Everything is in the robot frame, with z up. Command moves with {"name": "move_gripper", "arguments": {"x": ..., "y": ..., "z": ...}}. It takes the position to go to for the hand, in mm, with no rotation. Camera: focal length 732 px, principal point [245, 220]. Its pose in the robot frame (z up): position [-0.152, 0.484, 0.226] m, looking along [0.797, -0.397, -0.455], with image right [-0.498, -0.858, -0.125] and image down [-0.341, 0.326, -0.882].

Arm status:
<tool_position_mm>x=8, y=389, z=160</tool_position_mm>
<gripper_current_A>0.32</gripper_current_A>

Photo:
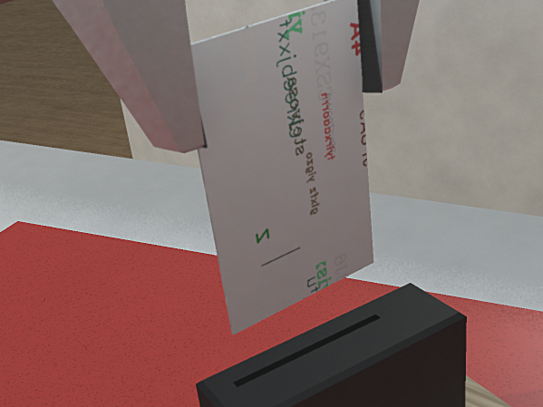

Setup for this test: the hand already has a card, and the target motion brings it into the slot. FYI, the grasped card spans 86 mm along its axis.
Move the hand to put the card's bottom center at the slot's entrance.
{"name": "move_gripper", "arguments": {"x": 9, "y": 389, "z": 139}}

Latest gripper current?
0.32 A

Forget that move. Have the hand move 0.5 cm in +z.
{"name": "move_gripper", "arguments": {"x": 8, "y": 389, "z": 165}}
